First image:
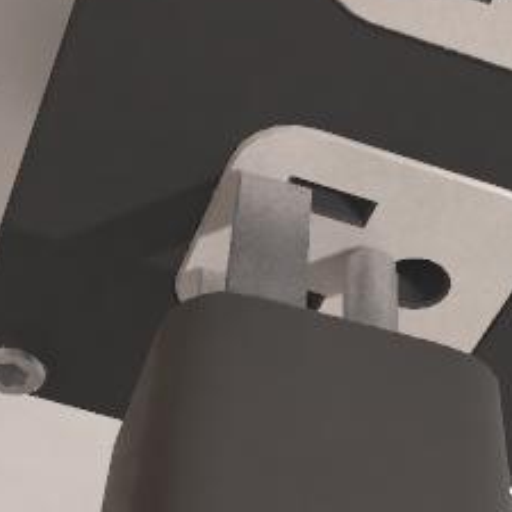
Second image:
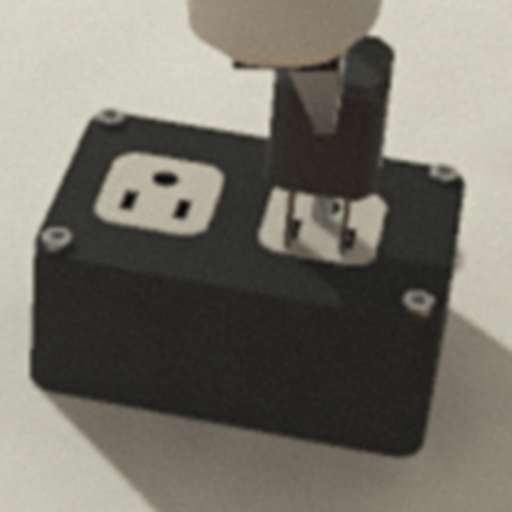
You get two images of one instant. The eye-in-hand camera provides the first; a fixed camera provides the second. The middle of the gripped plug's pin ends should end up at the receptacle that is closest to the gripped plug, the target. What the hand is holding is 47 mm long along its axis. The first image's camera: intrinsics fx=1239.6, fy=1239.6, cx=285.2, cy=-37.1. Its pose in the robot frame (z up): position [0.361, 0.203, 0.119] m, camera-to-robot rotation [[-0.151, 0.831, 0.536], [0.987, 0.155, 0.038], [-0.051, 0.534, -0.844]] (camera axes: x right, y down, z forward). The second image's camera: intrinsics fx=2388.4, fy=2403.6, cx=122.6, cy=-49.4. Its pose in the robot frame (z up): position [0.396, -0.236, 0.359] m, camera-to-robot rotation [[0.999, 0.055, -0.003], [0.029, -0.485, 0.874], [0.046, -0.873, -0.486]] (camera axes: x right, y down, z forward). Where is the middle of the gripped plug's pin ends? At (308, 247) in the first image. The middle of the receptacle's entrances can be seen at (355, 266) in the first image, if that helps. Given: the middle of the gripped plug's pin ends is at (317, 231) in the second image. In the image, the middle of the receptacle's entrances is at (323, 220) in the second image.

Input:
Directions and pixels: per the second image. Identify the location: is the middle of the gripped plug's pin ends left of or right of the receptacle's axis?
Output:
Left
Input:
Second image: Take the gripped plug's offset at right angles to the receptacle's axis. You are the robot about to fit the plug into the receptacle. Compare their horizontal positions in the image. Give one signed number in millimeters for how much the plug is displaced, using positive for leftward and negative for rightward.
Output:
+1.2 mm
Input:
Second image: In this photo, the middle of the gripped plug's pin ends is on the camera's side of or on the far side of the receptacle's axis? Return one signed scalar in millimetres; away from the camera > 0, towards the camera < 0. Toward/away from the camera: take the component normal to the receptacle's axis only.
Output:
-4.8
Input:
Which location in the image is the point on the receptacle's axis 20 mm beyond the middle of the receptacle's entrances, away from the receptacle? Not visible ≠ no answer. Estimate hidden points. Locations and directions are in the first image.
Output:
(354, 456)
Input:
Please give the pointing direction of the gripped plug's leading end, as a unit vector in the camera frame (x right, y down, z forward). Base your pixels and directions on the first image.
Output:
[0.05, -0.53, 0.84]
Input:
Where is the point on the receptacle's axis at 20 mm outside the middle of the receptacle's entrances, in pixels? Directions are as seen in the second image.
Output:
(331, 148)
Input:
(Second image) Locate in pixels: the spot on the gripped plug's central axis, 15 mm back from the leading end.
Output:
(323, 177)
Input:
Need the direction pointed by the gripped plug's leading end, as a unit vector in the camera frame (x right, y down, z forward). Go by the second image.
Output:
[-0.05, 0.87, 0.49]
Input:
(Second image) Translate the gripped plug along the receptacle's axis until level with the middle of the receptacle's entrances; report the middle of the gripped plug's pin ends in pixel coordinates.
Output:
(317, 232)
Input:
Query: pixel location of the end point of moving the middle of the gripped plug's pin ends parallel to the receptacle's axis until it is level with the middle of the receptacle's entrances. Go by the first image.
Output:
(308, 245)
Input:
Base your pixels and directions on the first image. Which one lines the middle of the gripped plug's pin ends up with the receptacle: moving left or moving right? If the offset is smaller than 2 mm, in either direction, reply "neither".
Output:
Right
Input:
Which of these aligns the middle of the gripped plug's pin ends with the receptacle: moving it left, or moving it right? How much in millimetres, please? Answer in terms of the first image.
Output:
4.3 mm right
